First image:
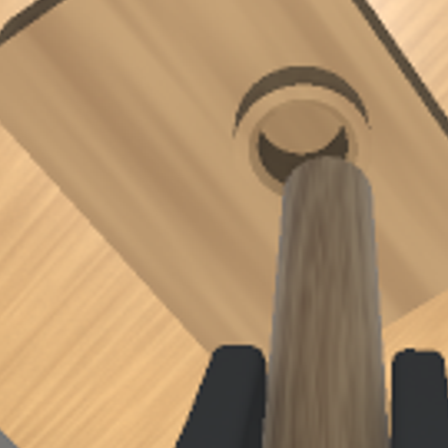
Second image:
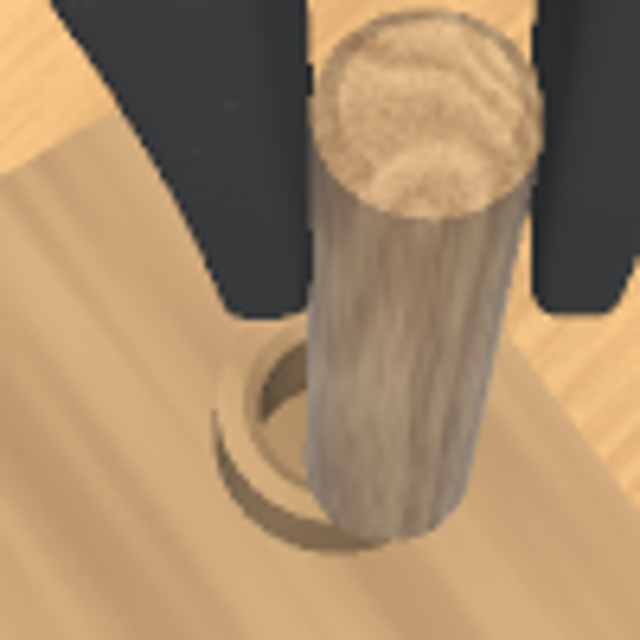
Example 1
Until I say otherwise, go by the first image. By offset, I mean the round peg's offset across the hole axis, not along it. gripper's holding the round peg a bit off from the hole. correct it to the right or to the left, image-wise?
to the left

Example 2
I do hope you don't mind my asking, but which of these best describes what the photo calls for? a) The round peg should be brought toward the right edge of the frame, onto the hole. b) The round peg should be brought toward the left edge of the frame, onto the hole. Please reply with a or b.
b

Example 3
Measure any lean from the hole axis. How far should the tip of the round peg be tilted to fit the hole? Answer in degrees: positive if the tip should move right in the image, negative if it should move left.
-3°

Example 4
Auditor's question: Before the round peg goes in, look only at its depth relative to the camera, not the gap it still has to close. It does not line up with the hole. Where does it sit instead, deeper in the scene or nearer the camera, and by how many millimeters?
Deeper in the scene, 6.2 mm
